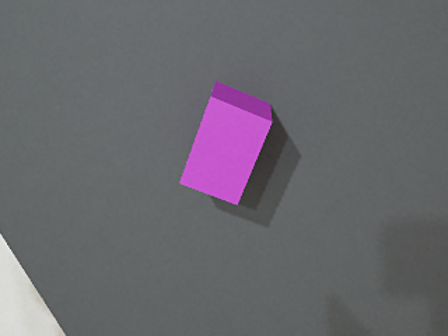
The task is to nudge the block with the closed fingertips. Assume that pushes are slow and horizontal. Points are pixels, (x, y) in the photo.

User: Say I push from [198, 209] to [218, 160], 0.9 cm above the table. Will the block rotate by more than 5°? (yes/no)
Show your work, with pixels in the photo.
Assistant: In the photo, it goes mostly up.
The center of mass is at [226, 142]. Projected to the push's height, it's at [227, 136].
The push's line passes through the center of mass.
Pushing up, through the center of mass, slides it with almost no turn.
Answer: no
